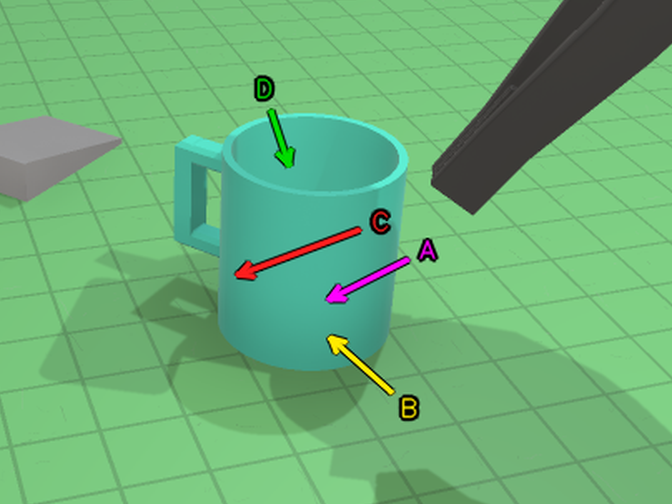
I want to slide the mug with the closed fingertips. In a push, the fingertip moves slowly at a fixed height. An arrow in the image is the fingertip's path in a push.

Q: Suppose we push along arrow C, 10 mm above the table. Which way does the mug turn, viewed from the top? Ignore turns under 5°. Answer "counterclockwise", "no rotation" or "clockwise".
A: counterclockwise
